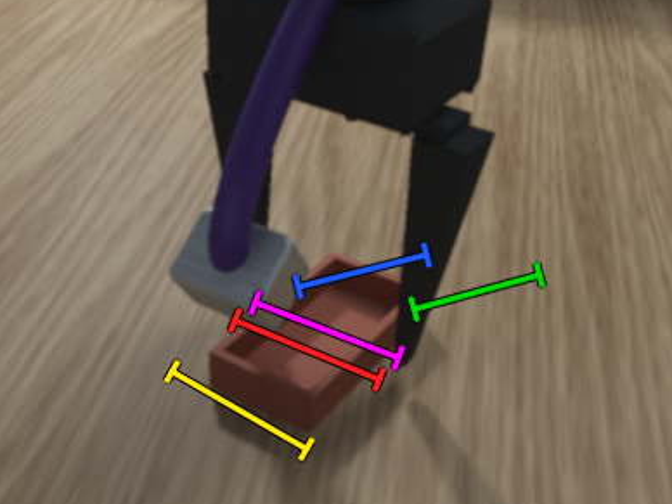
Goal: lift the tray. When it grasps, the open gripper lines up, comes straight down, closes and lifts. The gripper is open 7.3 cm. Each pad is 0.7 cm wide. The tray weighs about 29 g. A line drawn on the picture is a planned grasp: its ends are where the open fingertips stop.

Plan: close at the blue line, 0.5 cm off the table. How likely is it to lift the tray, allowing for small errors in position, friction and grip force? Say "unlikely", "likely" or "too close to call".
unlikely
